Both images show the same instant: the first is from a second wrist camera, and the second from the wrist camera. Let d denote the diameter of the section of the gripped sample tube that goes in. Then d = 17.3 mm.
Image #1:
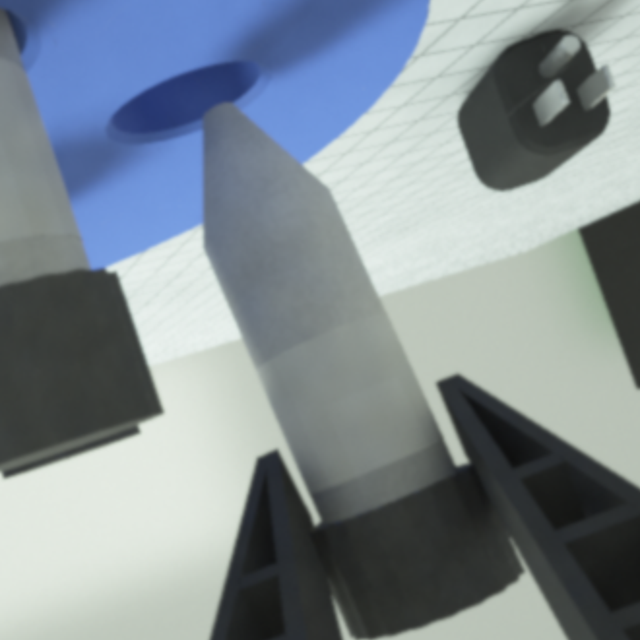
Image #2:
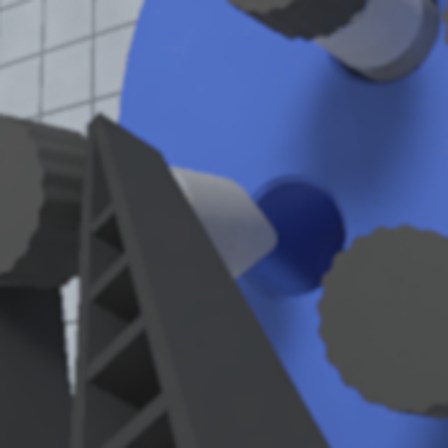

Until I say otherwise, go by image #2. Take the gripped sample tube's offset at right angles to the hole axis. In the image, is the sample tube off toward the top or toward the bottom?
Bottom
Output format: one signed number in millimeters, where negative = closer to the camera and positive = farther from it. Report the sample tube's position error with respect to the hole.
3.2
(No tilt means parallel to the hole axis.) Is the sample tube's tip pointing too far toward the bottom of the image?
No
